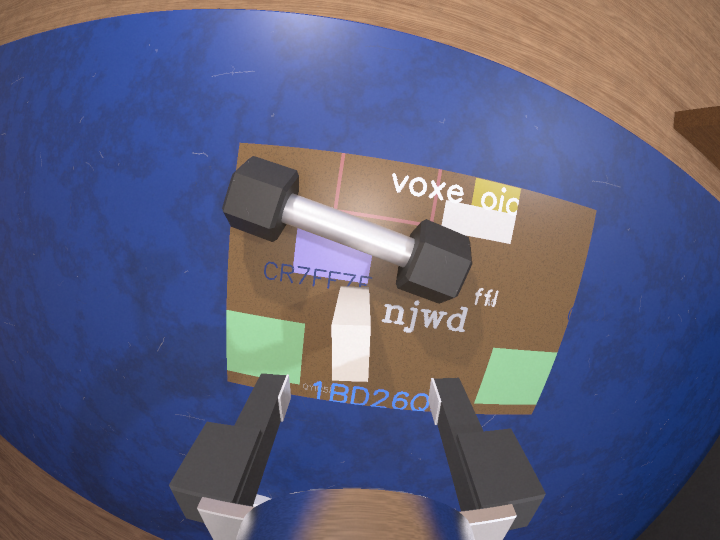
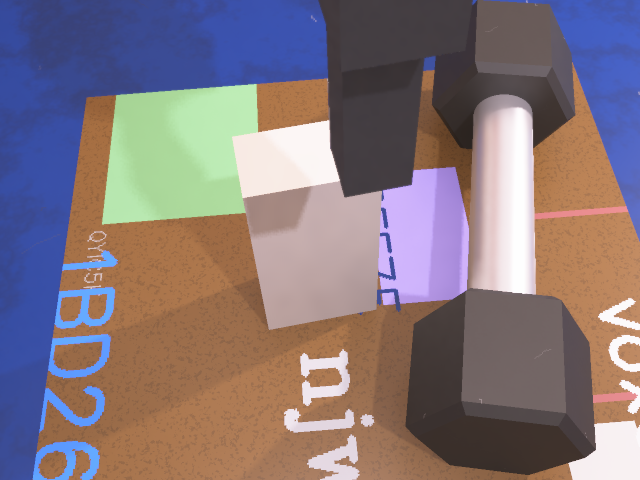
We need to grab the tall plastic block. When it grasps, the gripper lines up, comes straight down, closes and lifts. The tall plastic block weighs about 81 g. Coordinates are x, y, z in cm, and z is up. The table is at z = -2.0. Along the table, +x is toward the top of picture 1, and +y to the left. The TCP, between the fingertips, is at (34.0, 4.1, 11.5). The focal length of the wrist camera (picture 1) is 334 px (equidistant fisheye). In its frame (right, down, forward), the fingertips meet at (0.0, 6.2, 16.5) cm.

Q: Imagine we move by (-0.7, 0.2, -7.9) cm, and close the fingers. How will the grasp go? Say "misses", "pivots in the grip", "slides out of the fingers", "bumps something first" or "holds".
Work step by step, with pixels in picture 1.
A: Open fingertips: (310, 335) and (408, 337)
Their height above the table: 5.6 cm
Way in: clear.
The fingers overlap it by 2.8 cm from their tips.
Width at the pads: 2.5 cm
Once gripped, the pads press on it head-on.
Weight: about 81 g
Center of mass: (352, 328), 0.1 cm horizontally from the middle of where it's gripped
The pads can hold that.
Answer: holds

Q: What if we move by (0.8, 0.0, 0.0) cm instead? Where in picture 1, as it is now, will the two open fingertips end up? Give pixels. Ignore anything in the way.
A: (288, 373) and (431, 376)

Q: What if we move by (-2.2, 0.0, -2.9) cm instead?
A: (302, 388) and (418, 391)

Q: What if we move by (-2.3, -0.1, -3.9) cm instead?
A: (306, 382) and (418, 384)

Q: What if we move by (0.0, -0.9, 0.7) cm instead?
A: (304, 394) and (449, 396)
